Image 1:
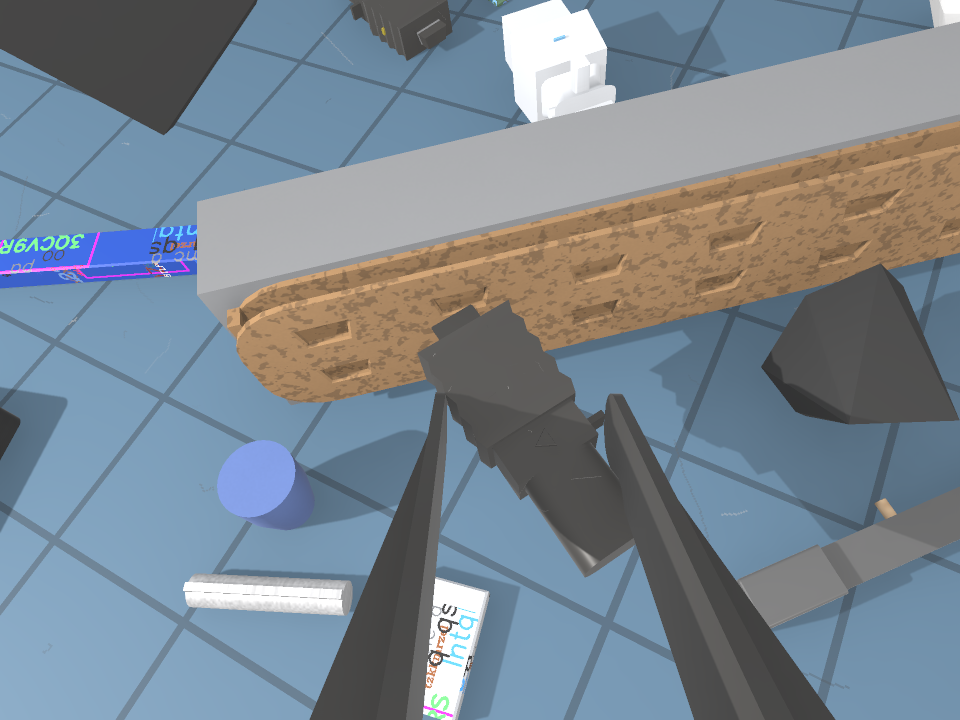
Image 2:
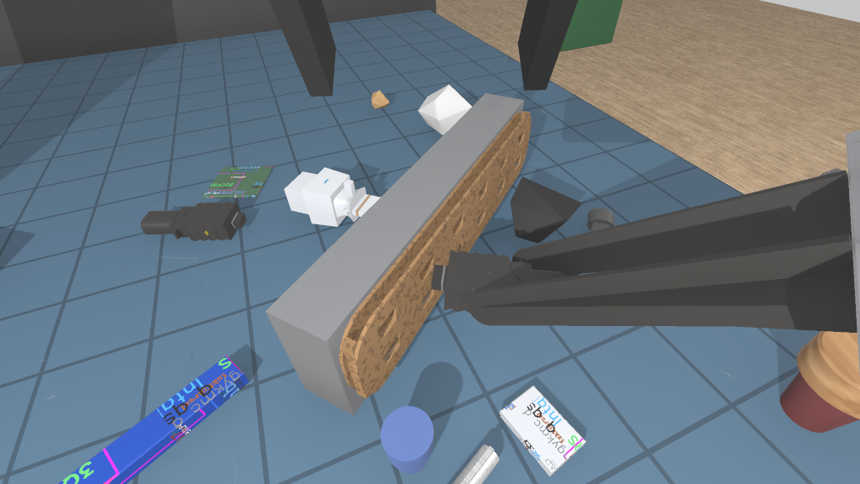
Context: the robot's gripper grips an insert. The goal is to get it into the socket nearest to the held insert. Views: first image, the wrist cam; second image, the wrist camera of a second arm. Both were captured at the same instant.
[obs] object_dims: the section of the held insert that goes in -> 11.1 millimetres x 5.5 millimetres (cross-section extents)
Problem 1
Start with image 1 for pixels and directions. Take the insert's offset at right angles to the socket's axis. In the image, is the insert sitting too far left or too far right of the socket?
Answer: Left
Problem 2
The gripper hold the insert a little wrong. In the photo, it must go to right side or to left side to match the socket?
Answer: Right side
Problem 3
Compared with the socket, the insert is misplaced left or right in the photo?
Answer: Left
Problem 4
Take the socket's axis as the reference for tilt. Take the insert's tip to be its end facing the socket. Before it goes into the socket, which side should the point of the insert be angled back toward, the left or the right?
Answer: It should be angled back toward the right.
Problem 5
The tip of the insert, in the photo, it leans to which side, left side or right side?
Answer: left
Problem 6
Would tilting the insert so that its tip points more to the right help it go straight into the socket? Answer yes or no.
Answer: yes
